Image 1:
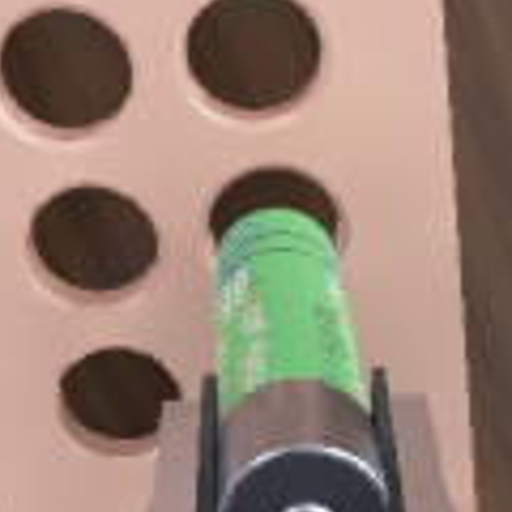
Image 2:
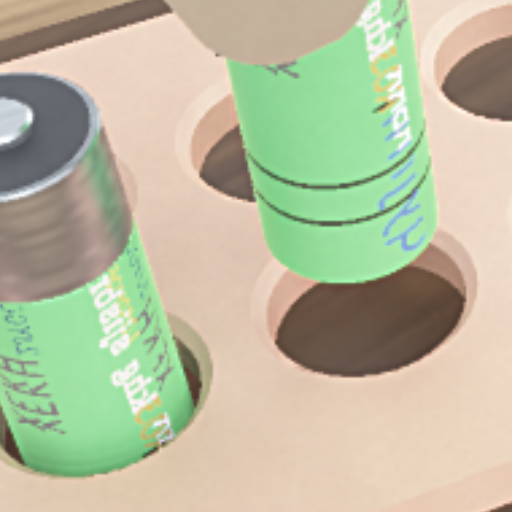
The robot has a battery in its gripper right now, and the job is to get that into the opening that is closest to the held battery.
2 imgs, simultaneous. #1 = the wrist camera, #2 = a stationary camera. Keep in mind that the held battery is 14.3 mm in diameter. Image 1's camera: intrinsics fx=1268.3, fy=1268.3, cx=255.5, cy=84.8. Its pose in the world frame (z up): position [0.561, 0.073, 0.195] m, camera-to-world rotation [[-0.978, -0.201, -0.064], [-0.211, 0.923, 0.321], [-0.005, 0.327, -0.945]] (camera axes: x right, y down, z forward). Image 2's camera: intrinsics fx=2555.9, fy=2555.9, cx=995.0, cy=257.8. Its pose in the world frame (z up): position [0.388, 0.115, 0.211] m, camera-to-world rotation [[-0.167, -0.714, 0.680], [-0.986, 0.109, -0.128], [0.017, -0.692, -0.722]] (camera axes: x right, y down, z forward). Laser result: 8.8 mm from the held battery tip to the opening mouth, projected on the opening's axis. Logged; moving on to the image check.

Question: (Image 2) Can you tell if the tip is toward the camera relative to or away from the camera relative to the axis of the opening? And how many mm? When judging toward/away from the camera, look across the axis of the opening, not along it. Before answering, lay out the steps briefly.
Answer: Image 2: tip at (351, 222), opening at (364, 294)
Image 1: tip at (275, 263), opening at (273, 233)
Let g be the gap along the axis, d the offset away from image 2's camera, and s the offset to the right in image 2
s ≈ 0.3 mm
In image 2 it looks 6.1 mm out along the axis: 0.7 g + 0.71 d = 6.1
In image 1 it looks 0.2 mm across the axis (right is positive): -1.0 d + 0.07 s = 0.2
Solving: g = 8.9 mm, d = -0.2 mm
Answer: toward, 0.2 mm
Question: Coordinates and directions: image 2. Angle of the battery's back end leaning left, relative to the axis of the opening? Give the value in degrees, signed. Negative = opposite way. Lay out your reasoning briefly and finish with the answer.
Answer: Tip at (351, 222)
10 mm back along its center line: (336, 137)
If it were straight, that would be at (331, 135)
The difference has a component of 4.7 px right
At about 12.77 px/mm, that's 4.7 / 12.77 = 0.4 mm
Its back end leans asin(0.4 / 10) = 2° that way, so its tip points left
Answer: -2
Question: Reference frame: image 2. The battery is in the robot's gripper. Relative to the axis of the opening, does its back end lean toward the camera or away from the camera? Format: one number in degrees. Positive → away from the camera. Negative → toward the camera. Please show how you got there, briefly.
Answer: If it were straight, the battery would be seen about 46° from end-on
It's seen about 44° from end-on
Its back end leans 46 - 44 = 2° toward the camera, so its tip points away from the camera
Answer: -2
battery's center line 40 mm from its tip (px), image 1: (297, 454)
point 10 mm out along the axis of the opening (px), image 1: (274, 269)
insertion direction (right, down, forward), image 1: [0.01, -0.33, 0.94]
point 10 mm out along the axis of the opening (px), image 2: (345, 212)
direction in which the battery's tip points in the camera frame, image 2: [-0.06, 0.67, 0.74]
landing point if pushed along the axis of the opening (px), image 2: (368, 294)
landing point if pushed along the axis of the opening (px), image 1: (275, 230)
